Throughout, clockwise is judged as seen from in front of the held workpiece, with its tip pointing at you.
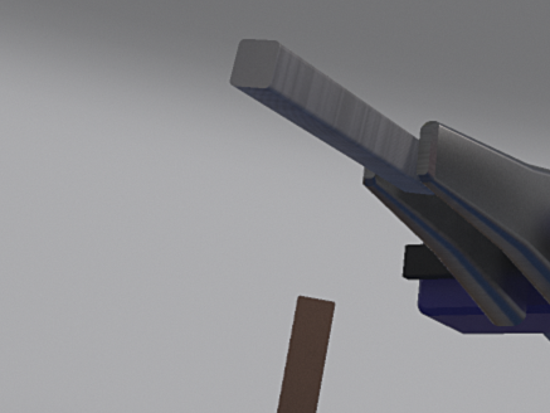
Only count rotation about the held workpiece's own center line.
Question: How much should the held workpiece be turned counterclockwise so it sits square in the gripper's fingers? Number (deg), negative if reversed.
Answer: +9.0
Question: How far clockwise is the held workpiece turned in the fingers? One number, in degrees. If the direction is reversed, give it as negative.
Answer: +9.0
